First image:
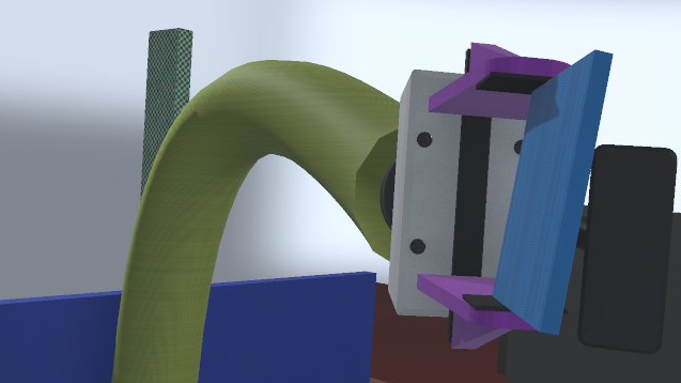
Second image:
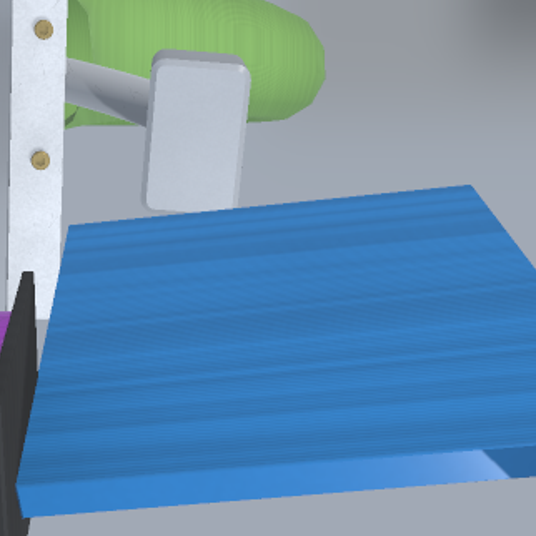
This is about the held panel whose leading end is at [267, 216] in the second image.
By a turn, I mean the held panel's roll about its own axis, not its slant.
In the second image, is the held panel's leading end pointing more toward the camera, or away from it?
away
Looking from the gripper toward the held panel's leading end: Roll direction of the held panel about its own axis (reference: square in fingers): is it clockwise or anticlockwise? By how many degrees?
anticlockwise, 7°
